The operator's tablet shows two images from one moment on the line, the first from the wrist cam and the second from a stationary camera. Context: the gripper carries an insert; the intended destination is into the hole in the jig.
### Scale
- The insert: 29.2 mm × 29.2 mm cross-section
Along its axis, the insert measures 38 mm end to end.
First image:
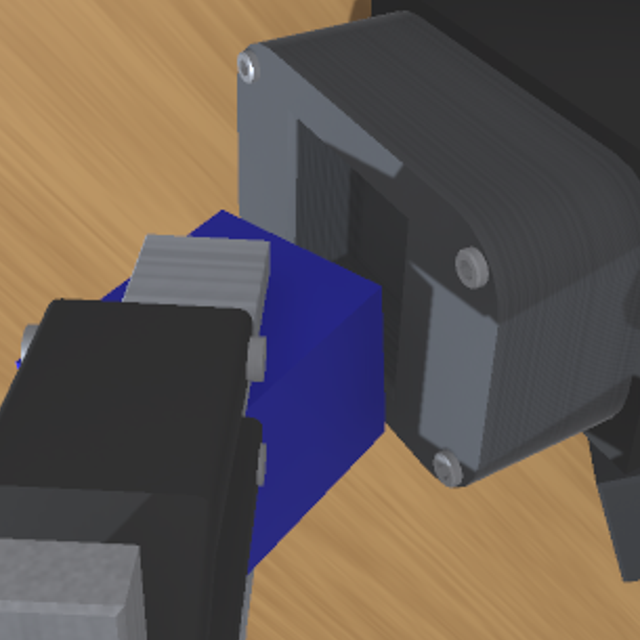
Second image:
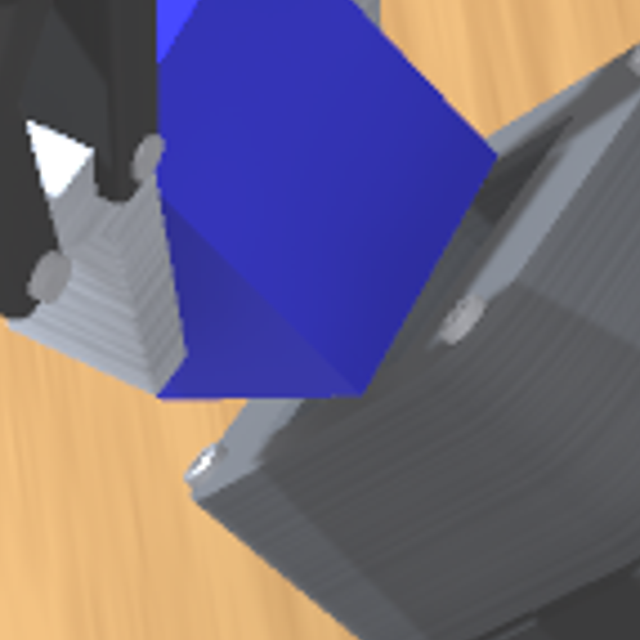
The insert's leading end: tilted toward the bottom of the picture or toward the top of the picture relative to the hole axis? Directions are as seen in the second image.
down

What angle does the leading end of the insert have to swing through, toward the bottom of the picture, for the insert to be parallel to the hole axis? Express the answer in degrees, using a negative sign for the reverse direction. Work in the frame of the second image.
-4

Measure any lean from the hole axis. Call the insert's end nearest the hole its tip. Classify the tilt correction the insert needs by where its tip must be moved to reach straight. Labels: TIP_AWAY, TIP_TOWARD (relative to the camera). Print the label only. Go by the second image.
TIP_TOWARD

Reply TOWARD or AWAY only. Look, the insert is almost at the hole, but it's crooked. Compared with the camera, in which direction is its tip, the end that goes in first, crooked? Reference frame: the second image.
AWAY

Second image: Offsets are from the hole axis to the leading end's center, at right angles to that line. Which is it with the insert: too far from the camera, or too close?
Too close to the camera, 6.3 mm.

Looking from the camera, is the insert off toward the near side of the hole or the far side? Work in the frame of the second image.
Near side

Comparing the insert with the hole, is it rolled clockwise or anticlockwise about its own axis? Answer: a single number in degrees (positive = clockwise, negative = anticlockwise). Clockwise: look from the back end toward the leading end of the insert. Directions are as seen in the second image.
0
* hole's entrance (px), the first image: [340, 254]
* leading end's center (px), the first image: [304, 321]
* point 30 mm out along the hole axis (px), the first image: [152, 316]
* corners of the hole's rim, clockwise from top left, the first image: [291, 118], [404, 221], [390, 391], [289, 280]
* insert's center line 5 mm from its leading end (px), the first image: [282, 341]
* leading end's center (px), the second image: [329, 278]
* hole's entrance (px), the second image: [417, 277]
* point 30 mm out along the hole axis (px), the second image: [186, 79]
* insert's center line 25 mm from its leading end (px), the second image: [170, 116]
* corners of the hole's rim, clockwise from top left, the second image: [430, 205], [566, 122], [403, 353], [269, 430]
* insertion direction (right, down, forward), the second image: [0.72, 0.65, 0.22]
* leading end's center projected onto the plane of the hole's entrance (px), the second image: [388, 328]
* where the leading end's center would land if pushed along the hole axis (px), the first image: [348, 305]

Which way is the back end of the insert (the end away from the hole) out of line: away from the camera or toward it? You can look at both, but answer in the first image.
Toward it

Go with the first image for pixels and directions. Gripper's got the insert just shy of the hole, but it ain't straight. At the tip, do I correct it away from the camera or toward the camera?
Toward
